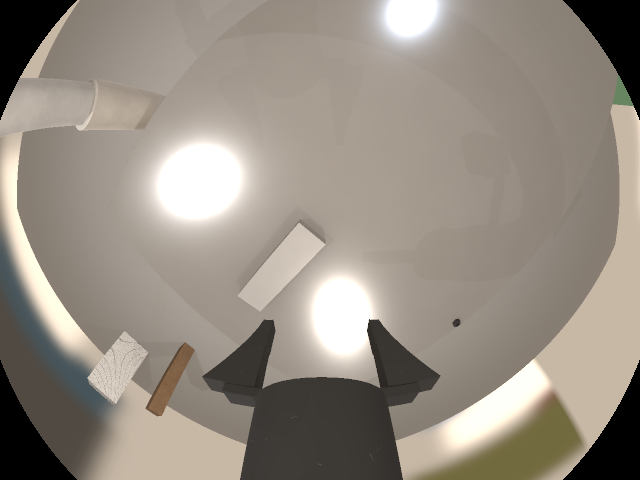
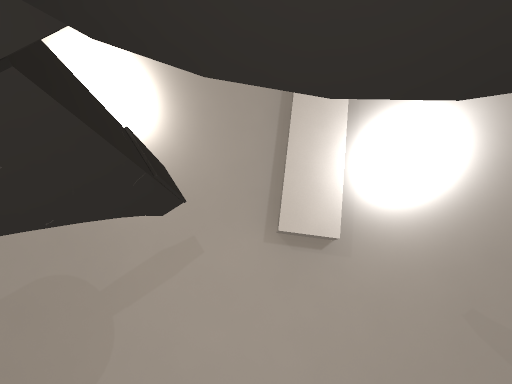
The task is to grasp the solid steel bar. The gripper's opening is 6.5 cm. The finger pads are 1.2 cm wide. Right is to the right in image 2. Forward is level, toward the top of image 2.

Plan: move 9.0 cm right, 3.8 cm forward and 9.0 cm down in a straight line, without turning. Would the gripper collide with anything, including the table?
No.
